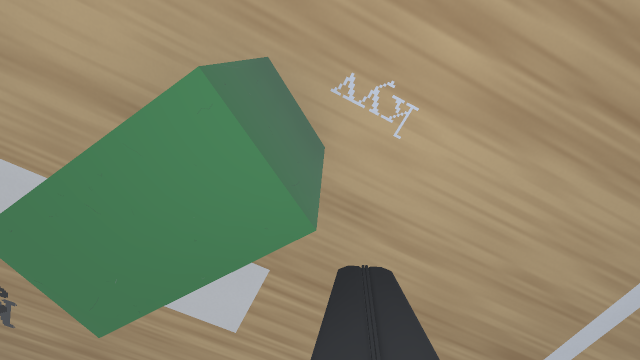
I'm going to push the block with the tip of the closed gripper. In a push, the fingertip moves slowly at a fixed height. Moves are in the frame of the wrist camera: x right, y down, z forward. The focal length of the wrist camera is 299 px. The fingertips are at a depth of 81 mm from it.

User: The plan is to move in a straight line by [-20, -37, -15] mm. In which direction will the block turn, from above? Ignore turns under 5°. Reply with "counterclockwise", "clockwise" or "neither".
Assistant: counterclockwise
